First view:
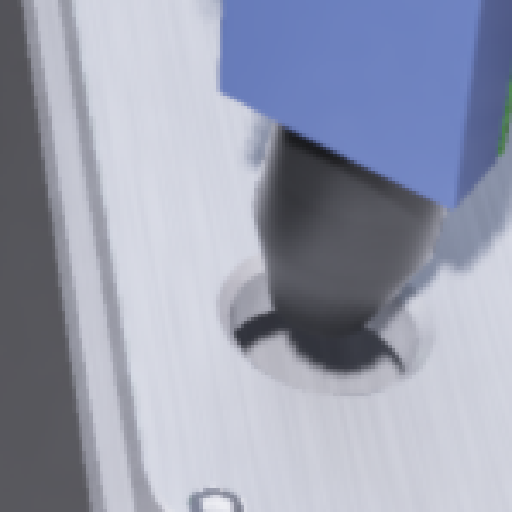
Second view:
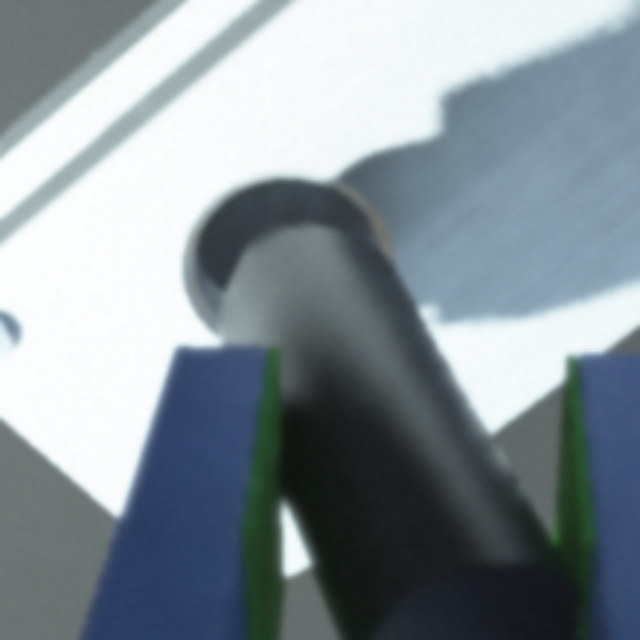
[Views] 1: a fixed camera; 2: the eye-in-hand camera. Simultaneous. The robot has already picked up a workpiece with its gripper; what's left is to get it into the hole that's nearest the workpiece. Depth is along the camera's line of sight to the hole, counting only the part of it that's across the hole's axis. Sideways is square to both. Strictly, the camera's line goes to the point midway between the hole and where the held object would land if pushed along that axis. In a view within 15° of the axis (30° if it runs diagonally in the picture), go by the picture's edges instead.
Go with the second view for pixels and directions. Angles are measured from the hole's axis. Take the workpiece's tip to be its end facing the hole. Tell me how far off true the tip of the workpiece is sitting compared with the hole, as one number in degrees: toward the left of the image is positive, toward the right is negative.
9°
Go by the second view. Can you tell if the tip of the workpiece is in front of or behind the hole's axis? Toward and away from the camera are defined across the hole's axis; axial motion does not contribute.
in front
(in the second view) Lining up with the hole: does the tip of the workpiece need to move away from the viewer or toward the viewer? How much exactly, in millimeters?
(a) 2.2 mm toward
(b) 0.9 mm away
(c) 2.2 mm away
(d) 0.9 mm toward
b
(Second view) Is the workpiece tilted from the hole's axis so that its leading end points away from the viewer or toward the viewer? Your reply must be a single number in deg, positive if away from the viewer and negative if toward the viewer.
-1
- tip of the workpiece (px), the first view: (318, 307)
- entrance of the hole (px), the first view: (325, 318)
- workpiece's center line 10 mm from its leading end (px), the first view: (342, 224)
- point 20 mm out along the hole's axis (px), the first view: (356, 165)
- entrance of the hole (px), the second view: (288, 268)
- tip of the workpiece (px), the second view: (287, 264)
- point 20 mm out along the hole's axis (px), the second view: (301, 377)
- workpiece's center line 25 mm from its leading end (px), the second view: (353, 400)
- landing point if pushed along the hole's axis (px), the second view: (287, 260)
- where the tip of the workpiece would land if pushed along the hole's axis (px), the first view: (316, 314)
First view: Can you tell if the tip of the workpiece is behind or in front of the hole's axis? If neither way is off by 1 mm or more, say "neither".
neither
